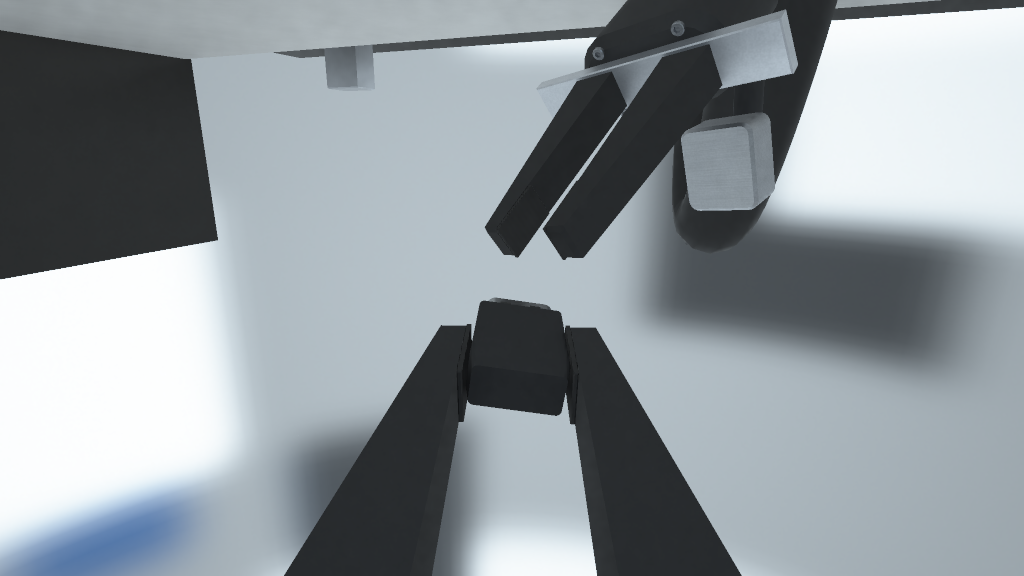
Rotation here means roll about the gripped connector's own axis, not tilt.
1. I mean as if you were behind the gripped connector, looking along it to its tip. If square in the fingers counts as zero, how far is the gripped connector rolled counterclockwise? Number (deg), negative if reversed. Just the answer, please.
-7.8
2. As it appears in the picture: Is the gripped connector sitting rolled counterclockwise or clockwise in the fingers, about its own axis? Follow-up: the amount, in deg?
clockwise, 7.8°
